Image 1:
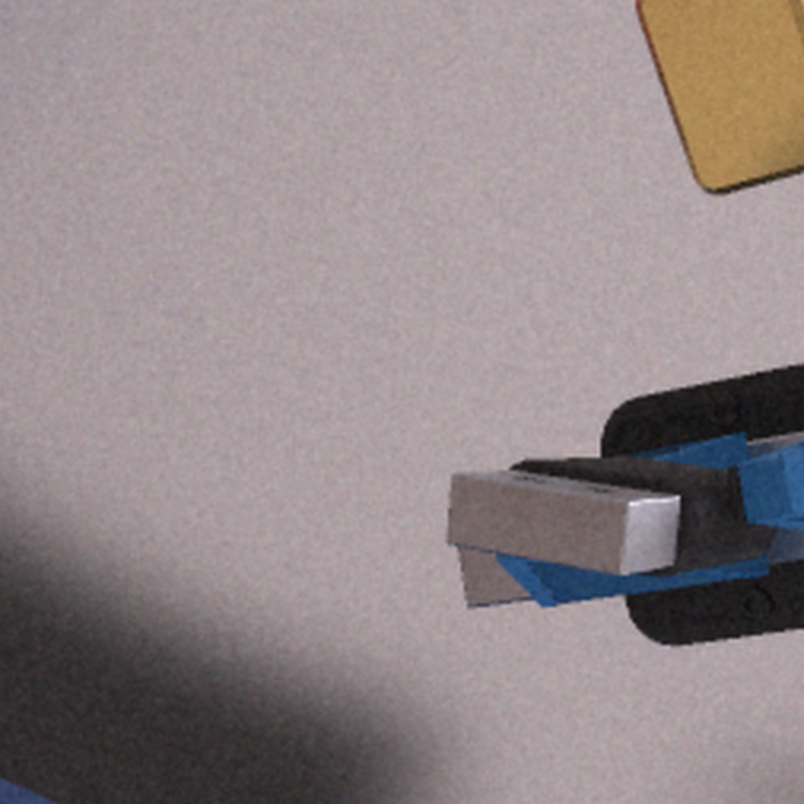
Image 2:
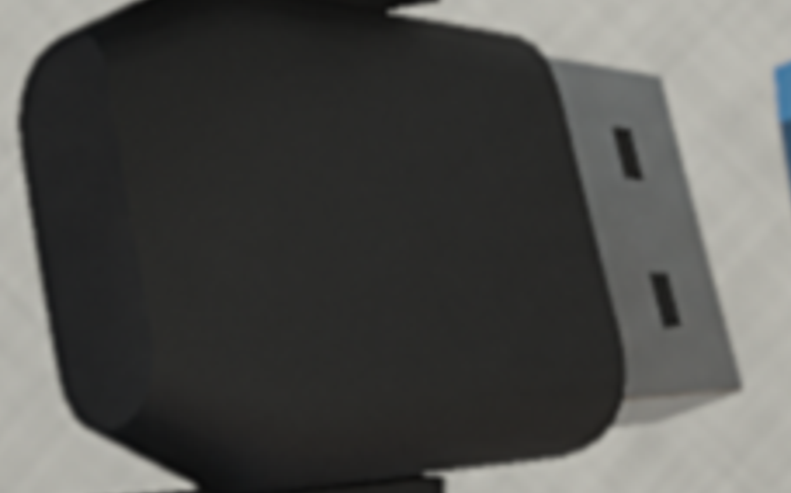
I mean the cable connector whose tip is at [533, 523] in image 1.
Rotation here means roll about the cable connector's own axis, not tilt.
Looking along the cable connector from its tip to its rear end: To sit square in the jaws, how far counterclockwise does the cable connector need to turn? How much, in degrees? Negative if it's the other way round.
17

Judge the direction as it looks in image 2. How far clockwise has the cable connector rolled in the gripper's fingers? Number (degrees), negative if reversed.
-17

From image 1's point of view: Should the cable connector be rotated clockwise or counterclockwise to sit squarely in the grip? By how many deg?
counterclockwise, 17°

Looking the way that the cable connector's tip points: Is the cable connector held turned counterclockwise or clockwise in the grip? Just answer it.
counterclockwise
